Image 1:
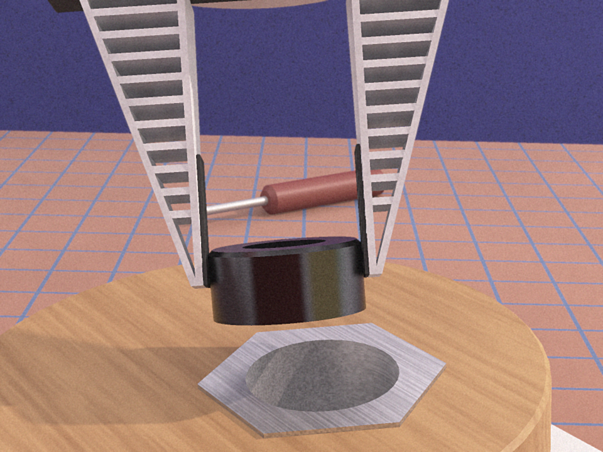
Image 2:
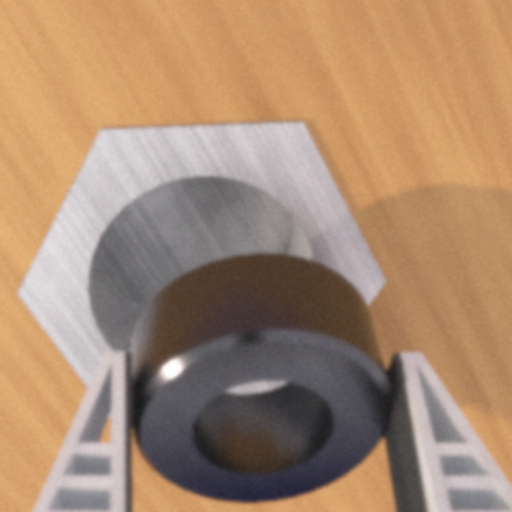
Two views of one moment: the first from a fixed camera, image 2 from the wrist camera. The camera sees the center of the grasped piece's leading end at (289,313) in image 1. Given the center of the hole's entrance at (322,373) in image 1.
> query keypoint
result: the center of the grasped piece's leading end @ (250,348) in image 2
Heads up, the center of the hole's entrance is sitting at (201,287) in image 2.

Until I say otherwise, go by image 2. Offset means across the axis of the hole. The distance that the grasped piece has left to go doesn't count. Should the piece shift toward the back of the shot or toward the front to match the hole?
Toward the front
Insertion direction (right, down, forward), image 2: [0.00, -0.53, 0.85]
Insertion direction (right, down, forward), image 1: [0.06, 0.93, 0.35]
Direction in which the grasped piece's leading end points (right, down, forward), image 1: [0.08, 0.99, 0.06]
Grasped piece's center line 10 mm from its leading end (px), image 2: (258,403)
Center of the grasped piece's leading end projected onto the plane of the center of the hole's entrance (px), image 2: (241,307)

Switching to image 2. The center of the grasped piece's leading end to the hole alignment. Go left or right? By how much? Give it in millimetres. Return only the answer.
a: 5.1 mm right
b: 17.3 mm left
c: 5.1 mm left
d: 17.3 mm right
c

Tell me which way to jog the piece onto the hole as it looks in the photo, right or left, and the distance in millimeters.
Left, 5.1 millimeters

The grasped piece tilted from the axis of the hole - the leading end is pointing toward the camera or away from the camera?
Toward

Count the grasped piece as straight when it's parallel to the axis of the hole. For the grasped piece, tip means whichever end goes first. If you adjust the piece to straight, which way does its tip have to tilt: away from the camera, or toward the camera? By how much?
Away from the camera, 17 degrees
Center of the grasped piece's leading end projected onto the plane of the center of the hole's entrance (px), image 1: (293,368)
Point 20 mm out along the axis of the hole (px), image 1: (316,286)
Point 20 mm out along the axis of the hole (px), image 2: (211,351)
